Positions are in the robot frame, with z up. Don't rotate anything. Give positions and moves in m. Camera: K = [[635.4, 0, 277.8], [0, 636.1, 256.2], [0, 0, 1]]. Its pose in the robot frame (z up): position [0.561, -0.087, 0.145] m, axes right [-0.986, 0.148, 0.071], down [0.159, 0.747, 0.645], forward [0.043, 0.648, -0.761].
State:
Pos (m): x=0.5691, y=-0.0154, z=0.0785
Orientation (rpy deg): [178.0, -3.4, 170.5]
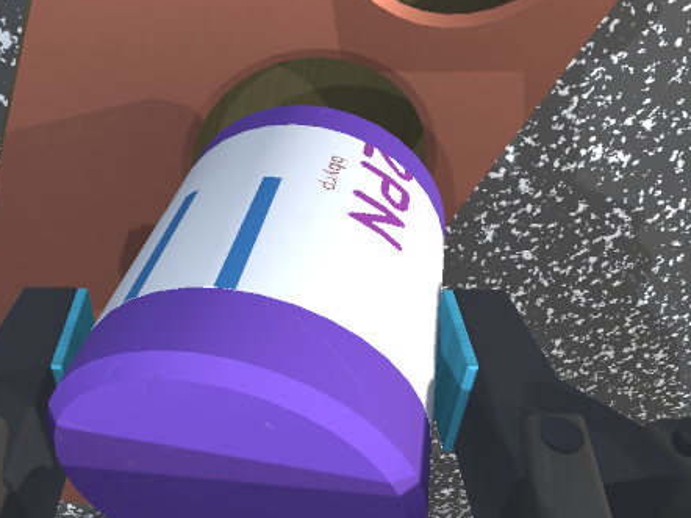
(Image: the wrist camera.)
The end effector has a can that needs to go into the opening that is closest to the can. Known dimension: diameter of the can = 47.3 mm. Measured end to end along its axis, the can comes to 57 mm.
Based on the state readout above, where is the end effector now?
x=0.5691, y=-0.0154, z=0.0785
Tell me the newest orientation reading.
[178.0, -3.4, 170.5]
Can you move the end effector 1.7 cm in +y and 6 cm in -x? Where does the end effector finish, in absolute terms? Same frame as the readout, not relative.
x=0.5091, y=0.0016, z=0.0785
